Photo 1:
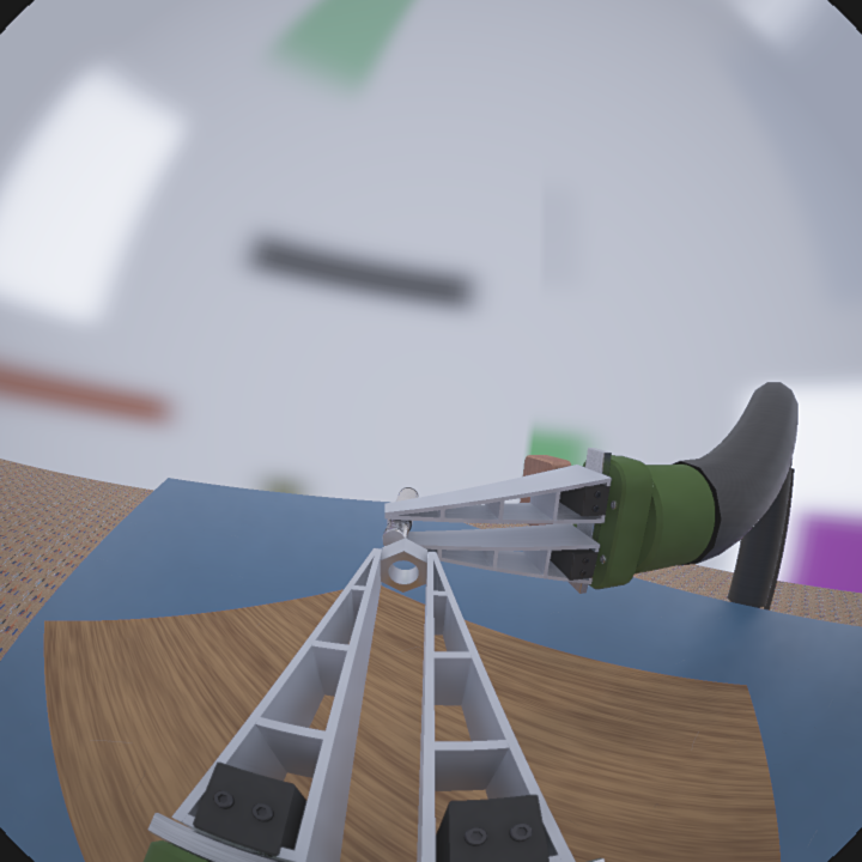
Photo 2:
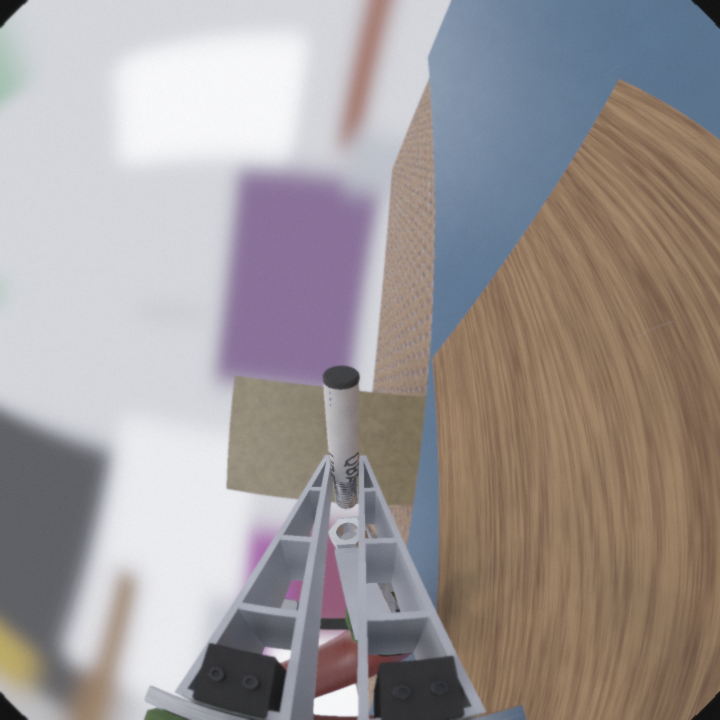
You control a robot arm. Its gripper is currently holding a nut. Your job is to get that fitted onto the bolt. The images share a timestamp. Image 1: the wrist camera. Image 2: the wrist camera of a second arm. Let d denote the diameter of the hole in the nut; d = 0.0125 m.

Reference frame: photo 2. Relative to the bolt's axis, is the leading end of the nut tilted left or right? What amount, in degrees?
Left, 9°

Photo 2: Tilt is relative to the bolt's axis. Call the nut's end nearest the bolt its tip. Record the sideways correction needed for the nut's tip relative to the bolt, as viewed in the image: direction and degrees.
Right, 9°

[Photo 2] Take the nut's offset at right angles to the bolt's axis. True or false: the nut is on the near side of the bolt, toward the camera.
True

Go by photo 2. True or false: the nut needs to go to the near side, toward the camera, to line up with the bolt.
False
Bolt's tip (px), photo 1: (393, 540)
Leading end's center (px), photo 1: (404, 558)
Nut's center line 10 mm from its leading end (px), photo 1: (403, 572)
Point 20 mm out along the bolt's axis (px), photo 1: (388, 557)
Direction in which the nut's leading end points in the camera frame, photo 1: [-0.01, -0.26, 0.97]
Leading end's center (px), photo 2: (346, 531)
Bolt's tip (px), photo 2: (346, 501)
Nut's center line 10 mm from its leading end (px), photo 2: (350, 539)
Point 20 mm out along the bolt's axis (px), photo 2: (347, 521)
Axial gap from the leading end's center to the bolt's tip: 19.8 mm
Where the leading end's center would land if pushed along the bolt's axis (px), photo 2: (345, 512)
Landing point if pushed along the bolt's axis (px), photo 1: (408, 541)

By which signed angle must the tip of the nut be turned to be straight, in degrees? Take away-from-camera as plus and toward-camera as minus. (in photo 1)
+8°

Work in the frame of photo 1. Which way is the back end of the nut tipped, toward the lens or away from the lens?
Away from the lens
